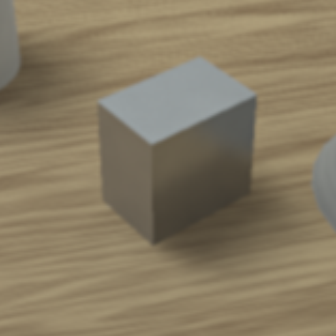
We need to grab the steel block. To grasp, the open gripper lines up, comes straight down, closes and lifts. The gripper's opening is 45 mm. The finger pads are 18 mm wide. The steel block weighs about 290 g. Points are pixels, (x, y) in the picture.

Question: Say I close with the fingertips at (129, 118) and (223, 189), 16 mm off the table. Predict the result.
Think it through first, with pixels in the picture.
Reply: Way in: clear.
The fingers overlap it by 22 mm from their tips.
Width at the pads: 25 mm
Once gripped, the pads press on it head-on.
Weight: about 290 g
Center of mass: (177, 149), 1 mm horizontally from the middle of where it's gripped
The pads can hold that.
Answer: It's held firmly, and lifts cleanly.
